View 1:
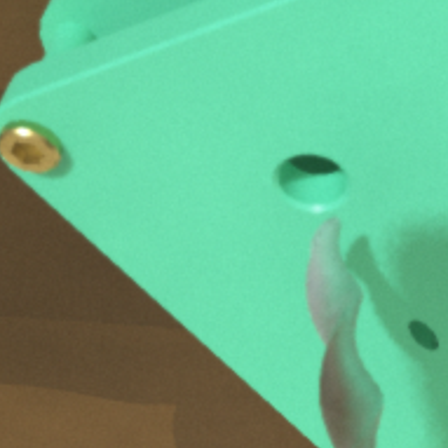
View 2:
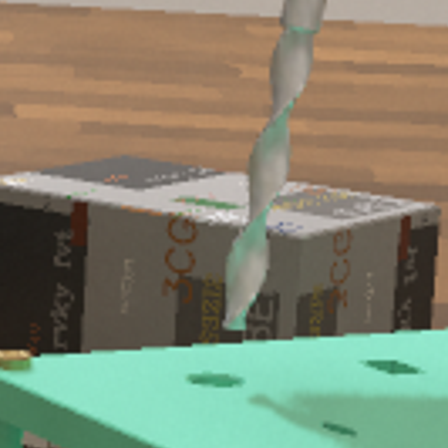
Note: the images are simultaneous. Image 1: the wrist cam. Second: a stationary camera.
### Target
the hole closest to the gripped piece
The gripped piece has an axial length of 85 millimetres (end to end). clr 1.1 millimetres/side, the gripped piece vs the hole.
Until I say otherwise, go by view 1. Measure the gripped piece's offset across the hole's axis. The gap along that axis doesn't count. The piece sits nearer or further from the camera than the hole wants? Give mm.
Further, 0.6 mm.
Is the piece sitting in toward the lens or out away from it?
out
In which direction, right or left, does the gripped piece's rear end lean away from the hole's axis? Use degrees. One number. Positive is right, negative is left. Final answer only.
8.6
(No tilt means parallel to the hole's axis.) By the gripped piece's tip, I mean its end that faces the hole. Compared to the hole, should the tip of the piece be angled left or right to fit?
Right.
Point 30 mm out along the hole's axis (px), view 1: (290, 375)
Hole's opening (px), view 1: (312, 183)
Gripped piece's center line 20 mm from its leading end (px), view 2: (260, 202)
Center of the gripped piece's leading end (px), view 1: (325, 236)
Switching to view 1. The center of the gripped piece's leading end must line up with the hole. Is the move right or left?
Left
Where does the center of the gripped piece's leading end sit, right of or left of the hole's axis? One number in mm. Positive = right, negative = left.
2.2
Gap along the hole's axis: 8.4 mm
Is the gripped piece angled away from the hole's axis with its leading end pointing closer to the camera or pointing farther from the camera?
Farther
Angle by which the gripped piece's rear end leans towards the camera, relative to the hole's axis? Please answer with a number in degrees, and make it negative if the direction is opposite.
8.4
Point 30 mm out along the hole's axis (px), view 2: (227, 190)
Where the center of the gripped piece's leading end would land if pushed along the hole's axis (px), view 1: (330, 189)
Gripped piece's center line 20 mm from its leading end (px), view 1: (344, 352)
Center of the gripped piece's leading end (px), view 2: (232, 328)
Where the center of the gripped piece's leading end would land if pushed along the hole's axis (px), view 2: (229, 381)
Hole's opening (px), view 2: (214, 379)
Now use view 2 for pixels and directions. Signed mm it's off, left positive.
-2.2 mm
